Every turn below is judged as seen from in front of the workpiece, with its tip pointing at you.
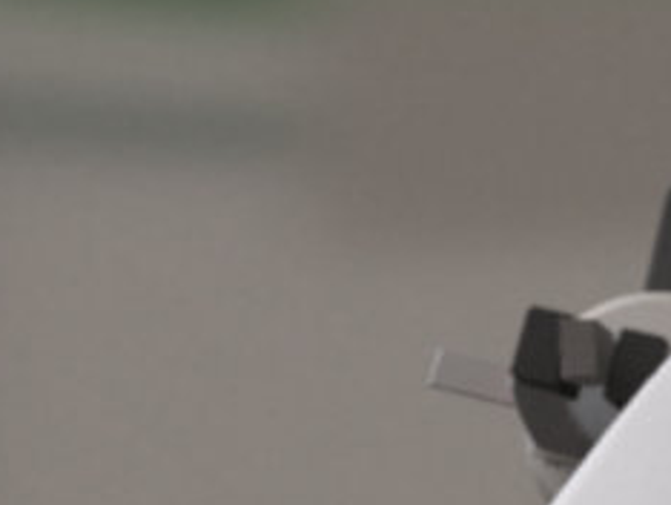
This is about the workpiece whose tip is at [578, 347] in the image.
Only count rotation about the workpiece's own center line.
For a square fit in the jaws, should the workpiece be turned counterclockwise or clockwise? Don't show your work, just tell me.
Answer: clockwise
